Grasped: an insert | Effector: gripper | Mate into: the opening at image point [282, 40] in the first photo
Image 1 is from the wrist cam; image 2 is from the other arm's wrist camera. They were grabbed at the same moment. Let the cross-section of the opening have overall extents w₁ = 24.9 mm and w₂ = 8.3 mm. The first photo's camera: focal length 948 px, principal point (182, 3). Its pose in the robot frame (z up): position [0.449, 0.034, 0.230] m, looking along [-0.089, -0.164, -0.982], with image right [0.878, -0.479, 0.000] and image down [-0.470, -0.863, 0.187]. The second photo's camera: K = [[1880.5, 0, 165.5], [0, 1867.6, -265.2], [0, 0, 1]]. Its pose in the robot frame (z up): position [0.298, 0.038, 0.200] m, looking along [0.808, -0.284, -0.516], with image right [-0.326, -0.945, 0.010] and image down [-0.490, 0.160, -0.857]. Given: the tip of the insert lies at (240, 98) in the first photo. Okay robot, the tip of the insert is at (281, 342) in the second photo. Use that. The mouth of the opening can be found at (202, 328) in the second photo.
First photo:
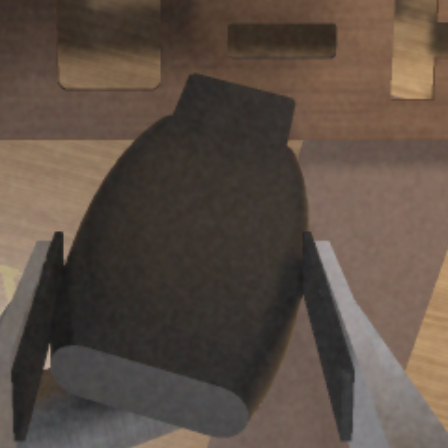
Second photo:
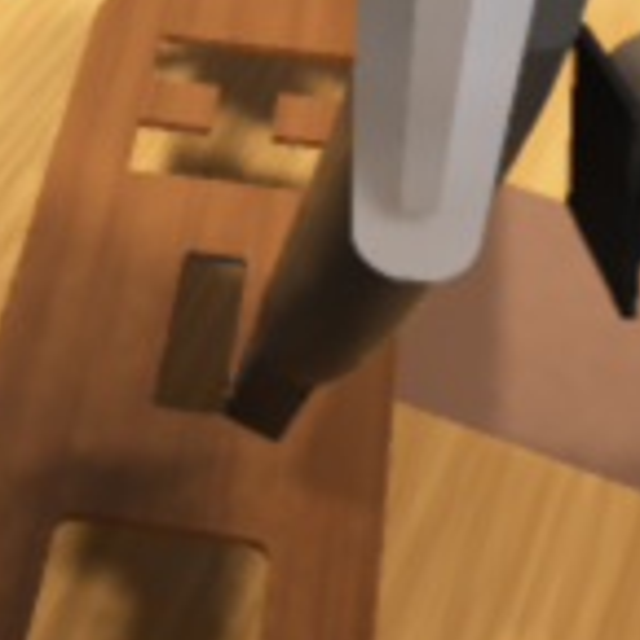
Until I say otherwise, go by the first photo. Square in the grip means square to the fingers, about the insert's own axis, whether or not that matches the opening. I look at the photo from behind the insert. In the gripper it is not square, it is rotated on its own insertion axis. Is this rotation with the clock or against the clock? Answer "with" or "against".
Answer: with
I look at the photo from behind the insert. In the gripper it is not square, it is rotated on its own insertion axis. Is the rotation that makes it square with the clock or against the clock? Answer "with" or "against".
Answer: against
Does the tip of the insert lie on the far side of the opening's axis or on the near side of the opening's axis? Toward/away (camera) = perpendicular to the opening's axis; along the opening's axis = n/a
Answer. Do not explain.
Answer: Far side
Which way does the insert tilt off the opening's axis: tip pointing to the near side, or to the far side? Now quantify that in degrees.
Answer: 11 degrees to the near side
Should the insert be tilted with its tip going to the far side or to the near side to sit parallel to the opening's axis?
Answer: Far side
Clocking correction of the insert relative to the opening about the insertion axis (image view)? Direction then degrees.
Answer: CCW 11 deg
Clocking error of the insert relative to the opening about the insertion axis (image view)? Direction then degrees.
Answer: CW 11 deg
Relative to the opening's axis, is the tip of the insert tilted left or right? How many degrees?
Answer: 17 degrees right
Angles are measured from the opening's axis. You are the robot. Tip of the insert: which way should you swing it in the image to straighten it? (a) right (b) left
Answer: b
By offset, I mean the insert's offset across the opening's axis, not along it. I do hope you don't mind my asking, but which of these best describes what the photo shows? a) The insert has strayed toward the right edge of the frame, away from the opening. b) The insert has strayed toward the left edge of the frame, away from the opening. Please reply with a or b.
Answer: b
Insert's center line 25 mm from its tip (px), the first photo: (219, 164)
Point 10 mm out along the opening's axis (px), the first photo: (286, 51)
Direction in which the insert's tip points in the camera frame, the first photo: [0.22, -0.43, 0.88]
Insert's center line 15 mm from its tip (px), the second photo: (319, 281)
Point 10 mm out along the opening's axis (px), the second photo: (204, 271)
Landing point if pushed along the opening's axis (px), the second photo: (277, 407)
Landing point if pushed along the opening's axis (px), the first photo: (237, 84)
